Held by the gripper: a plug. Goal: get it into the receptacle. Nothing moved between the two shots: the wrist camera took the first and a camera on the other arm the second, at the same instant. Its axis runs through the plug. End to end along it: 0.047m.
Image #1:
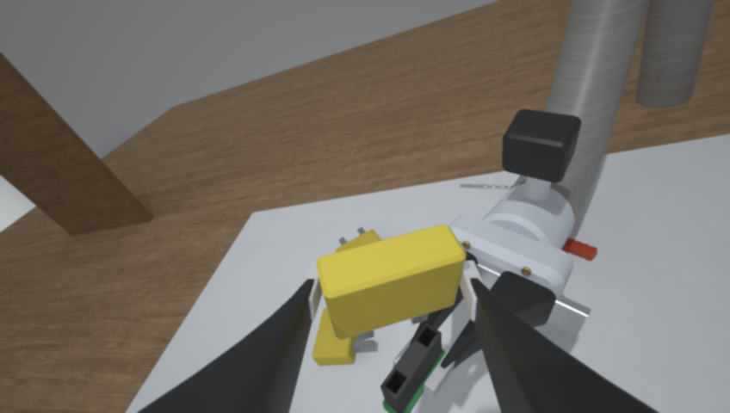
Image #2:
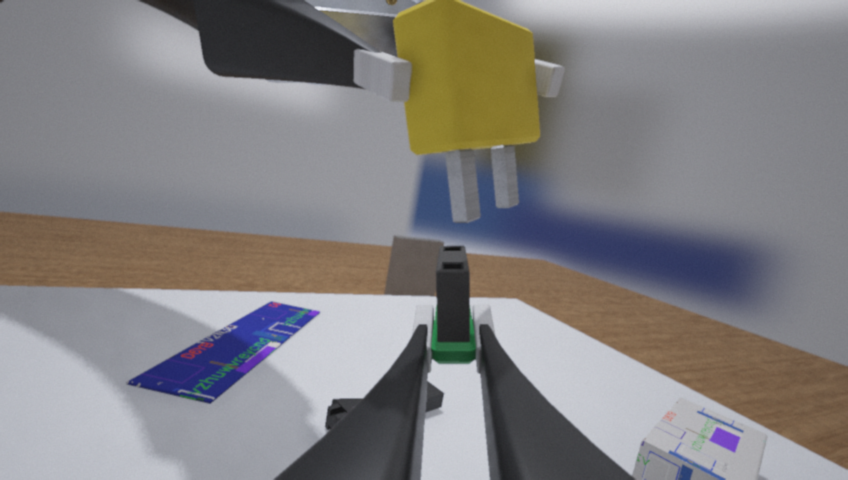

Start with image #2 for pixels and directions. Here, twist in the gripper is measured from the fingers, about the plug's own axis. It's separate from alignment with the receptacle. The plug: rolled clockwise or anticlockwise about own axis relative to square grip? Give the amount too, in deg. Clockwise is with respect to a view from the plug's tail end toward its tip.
Anticlockwise, 18.3 degrees
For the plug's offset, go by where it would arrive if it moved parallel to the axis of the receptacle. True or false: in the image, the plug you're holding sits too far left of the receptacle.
False
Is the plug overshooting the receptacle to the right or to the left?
right
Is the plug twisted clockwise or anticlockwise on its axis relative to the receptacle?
Clockwise
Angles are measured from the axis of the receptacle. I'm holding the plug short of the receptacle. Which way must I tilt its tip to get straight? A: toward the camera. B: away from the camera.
A
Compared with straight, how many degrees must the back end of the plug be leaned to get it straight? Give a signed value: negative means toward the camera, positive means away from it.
+1.7°
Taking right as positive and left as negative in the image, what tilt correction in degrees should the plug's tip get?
-5.8°
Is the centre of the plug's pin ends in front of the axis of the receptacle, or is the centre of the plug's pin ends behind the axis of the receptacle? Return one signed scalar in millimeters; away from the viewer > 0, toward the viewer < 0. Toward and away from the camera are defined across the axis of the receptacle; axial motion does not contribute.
-1.4
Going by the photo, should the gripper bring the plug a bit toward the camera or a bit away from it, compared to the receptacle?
A bit away from the camera, 1.4 mm.
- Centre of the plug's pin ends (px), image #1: (391, 326)
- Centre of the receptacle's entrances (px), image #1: (412, 358)
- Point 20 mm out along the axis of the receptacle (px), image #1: (408, 334)
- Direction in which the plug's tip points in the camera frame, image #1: [0.06, 0.70, 0.71]
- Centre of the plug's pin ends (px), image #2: (489, 213)
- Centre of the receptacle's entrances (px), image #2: (452, 256)
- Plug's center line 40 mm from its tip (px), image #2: (473, 53)
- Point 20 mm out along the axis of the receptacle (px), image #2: (451, 183)
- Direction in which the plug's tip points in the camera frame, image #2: [0.13, 0.97, 0.19]
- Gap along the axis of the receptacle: 12.1 mm
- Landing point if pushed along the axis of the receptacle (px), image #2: (488, 257)
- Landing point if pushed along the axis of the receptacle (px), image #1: (394, 340)
